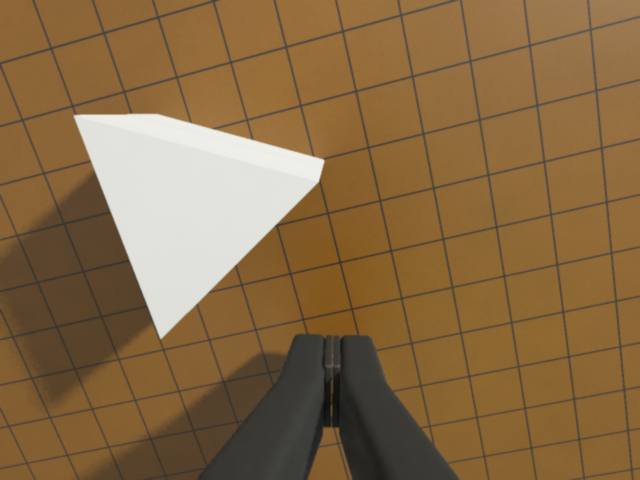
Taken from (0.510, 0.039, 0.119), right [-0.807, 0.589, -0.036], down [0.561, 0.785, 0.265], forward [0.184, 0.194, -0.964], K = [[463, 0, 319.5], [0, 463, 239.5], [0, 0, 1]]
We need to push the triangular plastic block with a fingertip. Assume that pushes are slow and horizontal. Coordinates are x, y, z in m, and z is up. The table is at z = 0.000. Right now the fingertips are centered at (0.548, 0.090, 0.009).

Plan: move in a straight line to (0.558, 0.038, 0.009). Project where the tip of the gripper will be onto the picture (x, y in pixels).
(177, 227)

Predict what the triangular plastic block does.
It slides, and turns clockwise by about 45° (seen from above).

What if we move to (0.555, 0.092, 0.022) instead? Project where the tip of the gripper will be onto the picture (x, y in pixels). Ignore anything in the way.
(314, 412)
